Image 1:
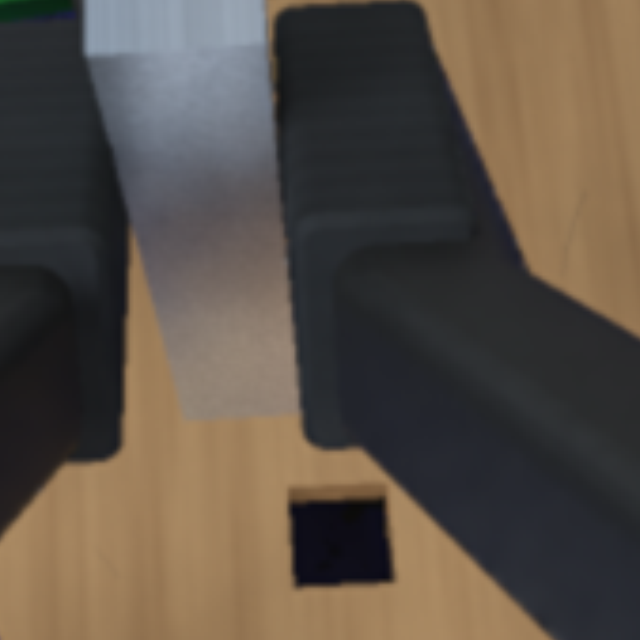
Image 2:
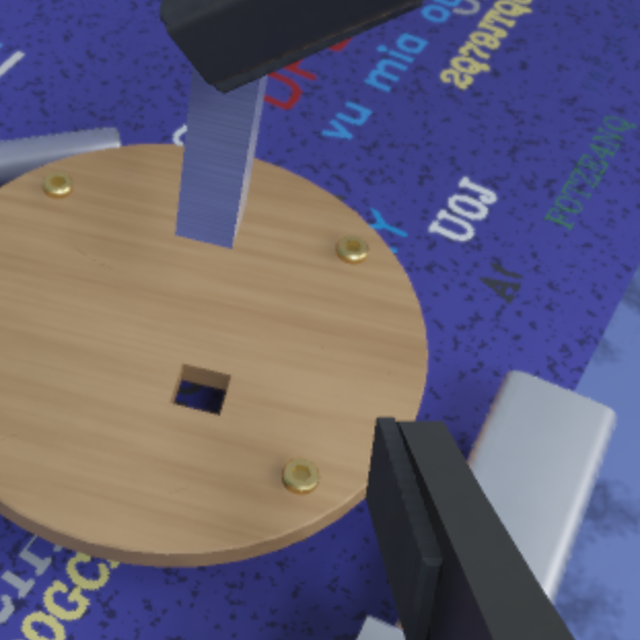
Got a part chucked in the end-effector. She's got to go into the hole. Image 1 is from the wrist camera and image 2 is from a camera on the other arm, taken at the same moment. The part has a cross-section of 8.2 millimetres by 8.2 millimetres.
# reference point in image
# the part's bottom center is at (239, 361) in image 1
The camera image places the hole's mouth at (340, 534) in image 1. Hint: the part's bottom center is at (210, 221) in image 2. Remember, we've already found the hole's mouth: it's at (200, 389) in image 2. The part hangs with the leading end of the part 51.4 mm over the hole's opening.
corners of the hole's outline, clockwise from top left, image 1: (286, 487), (387, 482), (395, 583), (293, 588)
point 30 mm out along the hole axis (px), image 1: (345, 440)
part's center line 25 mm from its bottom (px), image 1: (219, 244)
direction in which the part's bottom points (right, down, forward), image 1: [0.08, 0.42, 0.90]
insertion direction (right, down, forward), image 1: [0.06, 0.45, 0.89]
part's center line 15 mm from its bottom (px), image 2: (221, 144)
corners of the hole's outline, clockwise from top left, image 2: (182, 363), (231, 375), (219, 415), (169, 403)
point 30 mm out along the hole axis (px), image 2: (212, 279)
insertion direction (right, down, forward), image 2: [-0.01, 0.64, 0.77]
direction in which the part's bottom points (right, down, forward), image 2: [-0.03, 0.62, 0.79]
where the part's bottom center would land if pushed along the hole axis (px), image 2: (190, 424)
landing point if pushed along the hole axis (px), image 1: (253, 539)
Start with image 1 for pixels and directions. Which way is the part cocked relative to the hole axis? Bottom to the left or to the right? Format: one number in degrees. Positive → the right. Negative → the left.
1
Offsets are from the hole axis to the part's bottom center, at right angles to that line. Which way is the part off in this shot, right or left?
It's off to the left.
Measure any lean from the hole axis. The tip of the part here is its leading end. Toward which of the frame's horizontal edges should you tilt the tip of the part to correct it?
Toward the bottom edge
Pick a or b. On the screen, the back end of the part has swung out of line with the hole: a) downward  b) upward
a
